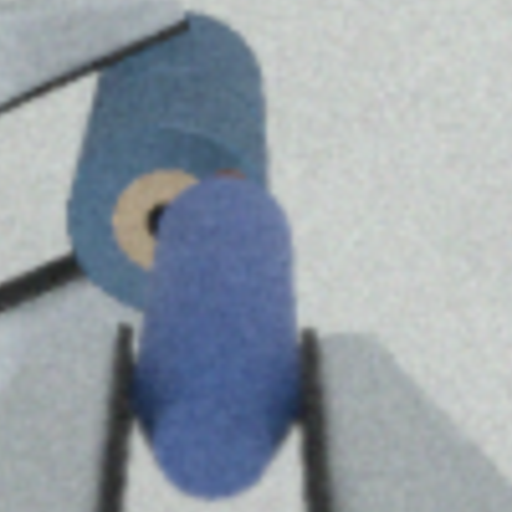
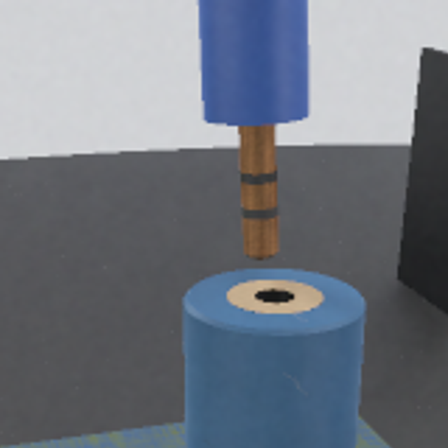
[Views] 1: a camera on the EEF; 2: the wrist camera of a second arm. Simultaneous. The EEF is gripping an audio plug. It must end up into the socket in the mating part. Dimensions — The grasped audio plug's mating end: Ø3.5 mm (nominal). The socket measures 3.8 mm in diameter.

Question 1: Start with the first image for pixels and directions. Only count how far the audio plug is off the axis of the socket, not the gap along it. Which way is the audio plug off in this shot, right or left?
It's off to the right.

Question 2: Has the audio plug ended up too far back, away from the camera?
No

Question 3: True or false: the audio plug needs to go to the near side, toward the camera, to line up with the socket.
False

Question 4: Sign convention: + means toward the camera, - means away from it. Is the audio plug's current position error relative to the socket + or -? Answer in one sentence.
The error is +.

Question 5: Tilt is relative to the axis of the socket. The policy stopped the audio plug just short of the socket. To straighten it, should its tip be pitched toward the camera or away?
Its tip should be pitched toward the camera.

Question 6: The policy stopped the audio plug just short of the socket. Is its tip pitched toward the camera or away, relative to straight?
Its tip is pitched away from the camera.
